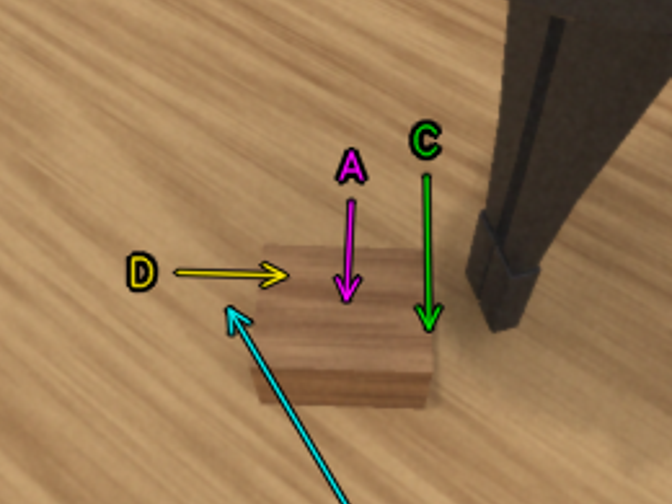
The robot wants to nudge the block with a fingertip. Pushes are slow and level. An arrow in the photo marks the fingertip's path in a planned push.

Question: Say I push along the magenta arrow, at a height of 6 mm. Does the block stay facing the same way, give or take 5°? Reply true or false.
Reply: true
